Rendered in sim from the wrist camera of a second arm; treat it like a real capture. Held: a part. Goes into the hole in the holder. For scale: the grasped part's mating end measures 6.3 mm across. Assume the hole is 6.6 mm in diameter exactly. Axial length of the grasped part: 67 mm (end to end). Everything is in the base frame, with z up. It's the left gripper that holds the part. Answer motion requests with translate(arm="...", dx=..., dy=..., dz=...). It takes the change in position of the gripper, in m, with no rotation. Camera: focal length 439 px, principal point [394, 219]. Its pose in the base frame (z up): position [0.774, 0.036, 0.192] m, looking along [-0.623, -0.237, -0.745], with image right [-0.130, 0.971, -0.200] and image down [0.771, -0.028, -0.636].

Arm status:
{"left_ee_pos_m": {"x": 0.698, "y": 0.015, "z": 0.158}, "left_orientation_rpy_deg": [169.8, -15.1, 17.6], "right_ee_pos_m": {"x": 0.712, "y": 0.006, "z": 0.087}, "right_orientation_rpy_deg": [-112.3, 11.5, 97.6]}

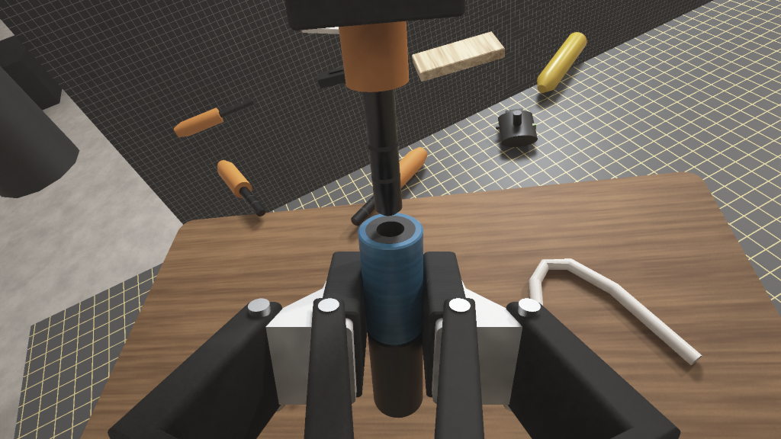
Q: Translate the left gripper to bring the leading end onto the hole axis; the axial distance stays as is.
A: translate(arm="left", dx=0.001, dy=0.000, dz=0.000)
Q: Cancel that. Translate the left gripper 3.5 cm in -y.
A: translate(arm="left", dx=0.000, dy=-0.035, dz=0.000)
